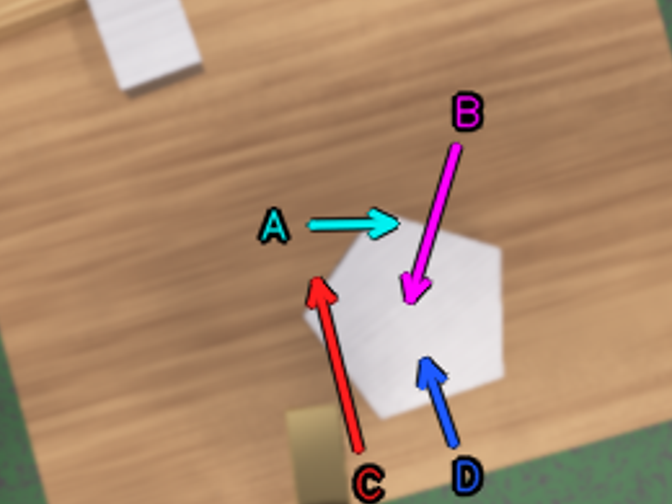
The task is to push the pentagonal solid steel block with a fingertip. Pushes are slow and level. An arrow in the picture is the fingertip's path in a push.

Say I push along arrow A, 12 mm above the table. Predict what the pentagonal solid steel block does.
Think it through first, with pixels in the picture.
The push goes from [312, 225] to [393, 223].
In the picture, it goes mostly right.
The center of mass is at [408, 312].
The push's line passes above the center of mass.
Pushing right, above the center of mass, turns it clockwise.
Answer: It slides, and turns clockwise by about 25° (seen from above).
